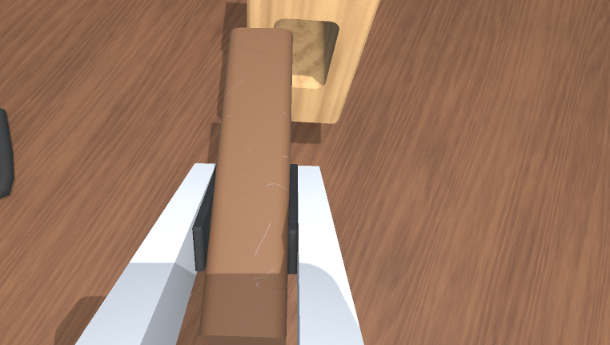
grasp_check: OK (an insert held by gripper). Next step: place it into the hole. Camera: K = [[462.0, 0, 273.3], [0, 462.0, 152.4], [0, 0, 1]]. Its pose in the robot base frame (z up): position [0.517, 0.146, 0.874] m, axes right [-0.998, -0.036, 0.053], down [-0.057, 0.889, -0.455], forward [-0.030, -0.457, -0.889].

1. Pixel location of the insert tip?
(263, 63)

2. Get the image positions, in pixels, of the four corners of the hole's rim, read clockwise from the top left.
(274, 17), (341, 22), (323, 89), (269, 85)

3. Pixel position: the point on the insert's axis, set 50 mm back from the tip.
(254, 207)

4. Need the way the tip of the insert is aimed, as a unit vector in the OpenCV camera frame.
[0.04, -0.89, 0.46]

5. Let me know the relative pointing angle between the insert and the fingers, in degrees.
39°

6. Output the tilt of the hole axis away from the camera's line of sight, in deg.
51°

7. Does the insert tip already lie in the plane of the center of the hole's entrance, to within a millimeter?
yes

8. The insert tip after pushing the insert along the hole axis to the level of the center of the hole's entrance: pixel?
(263, 63)

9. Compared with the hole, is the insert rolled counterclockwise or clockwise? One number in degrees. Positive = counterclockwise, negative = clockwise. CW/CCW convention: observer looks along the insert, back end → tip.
4

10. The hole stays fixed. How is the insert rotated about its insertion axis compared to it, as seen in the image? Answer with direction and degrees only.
counterclockwise 4 degrees

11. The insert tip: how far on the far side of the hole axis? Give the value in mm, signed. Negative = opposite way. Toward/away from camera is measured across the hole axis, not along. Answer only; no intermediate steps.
4

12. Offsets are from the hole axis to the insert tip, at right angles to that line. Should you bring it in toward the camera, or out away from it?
In toward the camera

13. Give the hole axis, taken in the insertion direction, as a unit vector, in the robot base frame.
[0.00, -1.00, 0.00]

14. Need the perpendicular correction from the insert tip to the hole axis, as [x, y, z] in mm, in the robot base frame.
[-12.2, 0.0, 4.2]

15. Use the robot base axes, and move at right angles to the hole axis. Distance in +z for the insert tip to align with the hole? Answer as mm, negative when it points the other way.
4

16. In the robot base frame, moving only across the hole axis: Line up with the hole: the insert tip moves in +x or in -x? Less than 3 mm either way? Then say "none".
-x

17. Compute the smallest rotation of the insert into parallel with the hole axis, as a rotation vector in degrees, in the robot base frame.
[0, 0, 0]

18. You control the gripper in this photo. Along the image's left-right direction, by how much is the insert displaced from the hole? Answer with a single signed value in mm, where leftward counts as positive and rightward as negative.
+12 mm

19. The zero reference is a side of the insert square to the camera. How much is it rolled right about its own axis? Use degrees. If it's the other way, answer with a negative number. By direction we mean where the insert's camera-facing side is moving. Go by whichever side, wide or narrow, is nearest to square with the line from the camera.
-5
